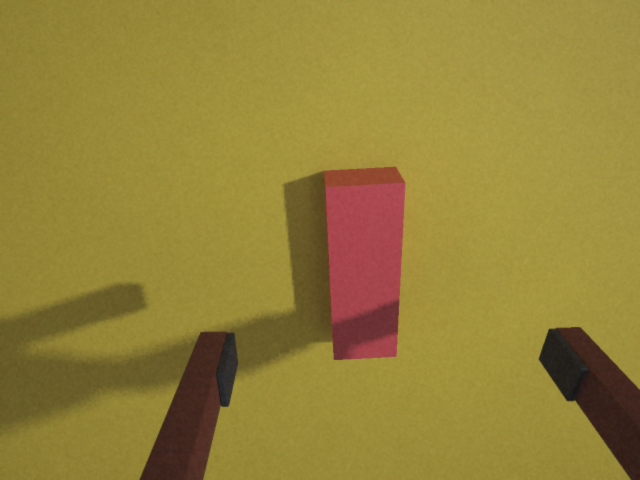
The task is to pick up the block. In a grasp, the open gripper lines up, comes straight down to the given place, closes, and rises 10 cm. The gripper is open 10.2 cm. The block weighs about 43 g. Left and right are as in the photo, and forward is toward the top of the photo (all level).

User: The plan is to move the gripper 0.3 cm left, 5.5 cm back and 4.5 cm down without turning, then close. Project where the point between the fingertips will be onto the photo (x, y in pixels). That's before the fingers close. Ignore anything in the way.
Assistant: [358, 366]

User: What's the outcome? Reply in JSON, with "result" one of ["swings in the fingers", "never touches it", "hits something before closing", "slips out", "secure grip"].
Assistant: {"result": "never touches it"}

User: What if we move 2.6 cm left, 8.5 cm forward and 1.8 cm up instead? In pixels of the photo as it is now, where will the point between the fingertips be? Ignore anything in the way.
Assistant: [310, 80]

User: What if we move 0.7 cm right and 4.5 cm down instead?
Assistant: [389, 272]

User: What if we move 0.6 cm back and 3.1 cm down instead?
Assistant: [376, 303]

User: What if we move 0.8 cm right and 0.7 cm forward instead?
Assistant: [417, 327]

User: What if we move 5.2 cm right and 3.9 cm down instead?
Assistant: [498, 278]

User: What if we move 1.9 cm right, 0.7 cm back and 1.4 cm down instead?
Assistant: [433, 333]

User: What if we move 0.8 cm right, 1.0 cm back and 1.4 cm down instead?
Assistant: [402, 339]
